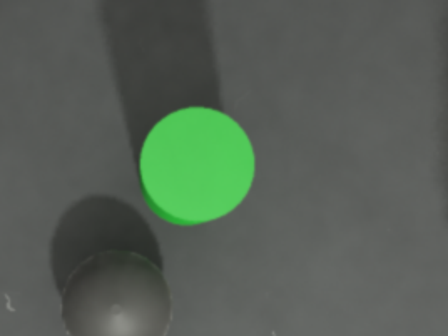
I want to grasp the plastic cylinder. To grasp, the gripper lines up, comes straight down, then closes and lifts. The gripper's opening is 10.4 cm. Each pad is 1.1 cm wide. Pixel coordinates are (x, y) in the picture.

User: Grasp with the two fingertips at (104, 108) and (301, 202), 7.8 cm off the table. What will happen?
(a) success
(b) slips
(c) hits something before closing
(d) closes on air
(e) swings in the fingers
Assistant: a
